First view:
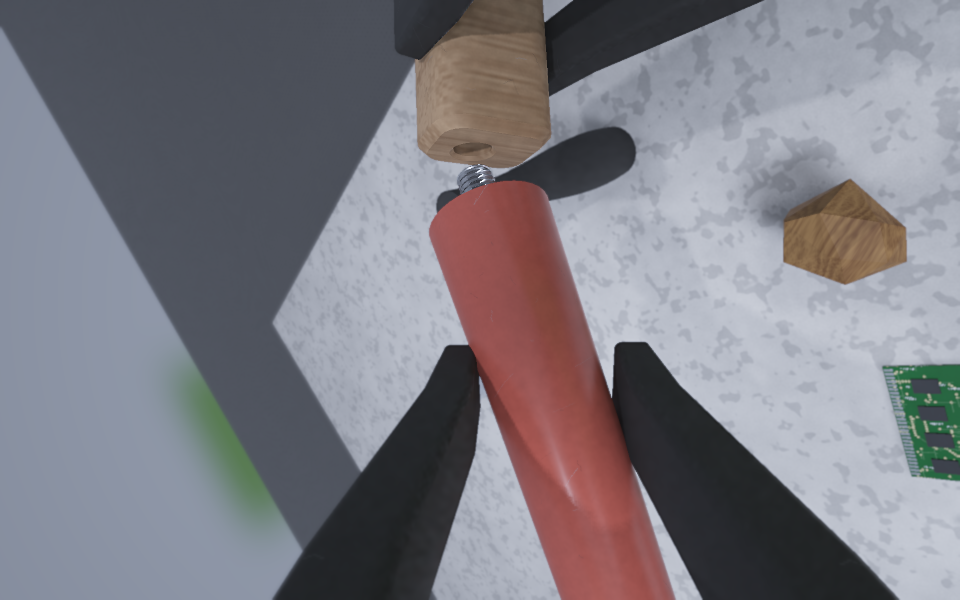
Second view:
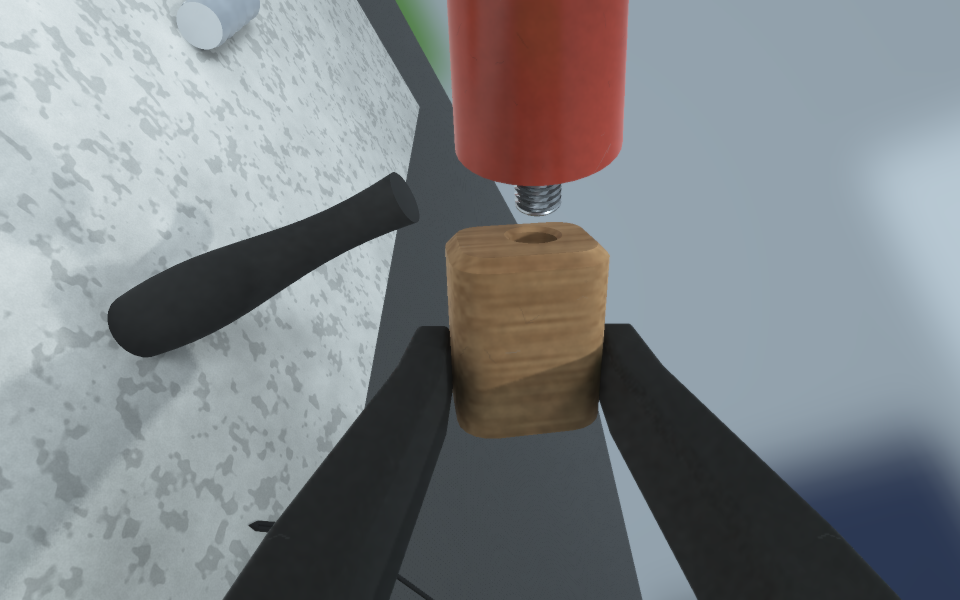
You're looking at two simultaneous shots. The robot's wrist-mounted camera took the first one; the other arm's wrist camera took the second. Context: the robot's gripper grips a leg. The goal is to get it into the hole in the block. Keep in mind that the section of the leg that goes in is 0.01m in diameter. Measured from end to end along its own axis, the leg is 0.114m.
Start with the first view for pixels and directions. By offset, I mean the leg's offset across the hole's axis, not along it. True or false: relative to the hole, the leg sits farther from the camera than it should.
False
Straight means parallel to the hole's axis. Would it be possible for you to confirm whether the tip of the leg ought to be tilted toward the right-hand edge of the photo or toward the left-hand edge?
It ought to be tilted toward the right-hand edge.
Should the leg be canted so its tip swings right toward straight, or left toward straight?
Right
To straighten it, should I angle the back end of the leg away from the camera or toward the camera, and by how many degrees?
Away from the camera, 16 degrees
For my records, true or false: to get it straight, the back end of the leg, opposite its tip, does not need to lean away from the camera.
False
